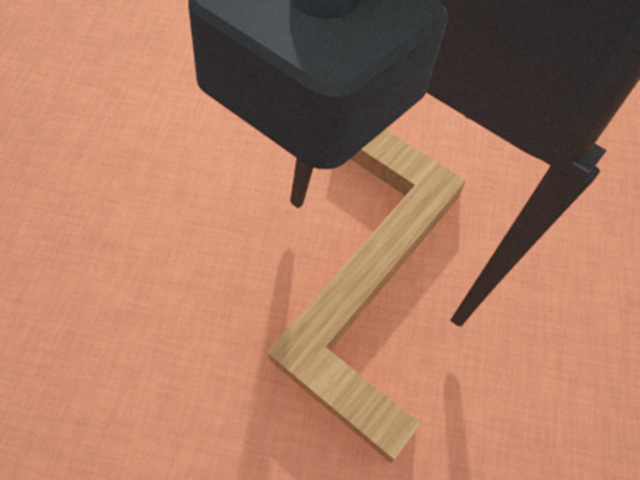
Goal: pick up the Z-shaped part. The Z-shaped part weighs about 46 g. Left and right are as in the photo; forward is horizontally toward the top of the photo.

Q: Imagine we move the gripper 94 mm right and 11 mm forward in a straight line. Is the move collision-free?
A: No
